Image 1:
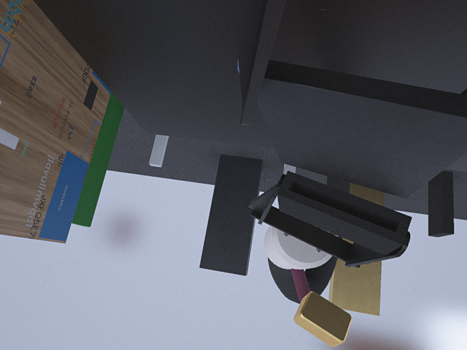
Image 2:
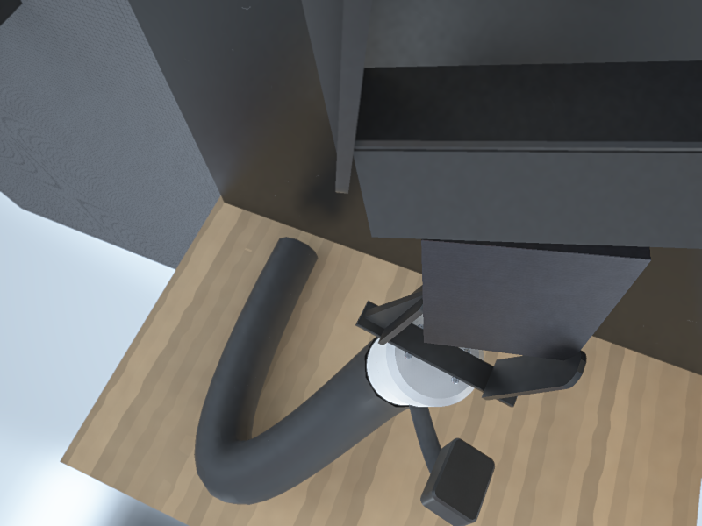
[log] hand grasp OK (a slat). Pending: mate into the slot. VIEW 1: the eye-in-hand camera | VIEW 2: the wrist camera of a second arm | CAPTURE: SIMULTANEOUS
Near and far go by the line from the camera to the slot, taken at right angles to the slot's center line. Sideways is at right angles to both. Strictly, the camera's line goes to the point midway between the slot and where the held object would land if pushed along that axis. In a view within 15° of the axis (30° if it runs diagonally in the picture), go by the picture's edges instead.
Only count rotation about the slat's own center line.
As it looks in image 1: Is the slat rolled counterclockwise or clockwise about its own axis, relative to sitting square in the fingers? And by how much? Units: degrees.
15° clockwise
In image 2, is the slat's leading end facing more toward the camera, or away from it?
toward
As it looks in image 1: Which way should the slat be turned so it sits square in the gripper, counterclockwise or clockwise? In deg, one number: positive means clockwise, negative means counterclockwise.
-15
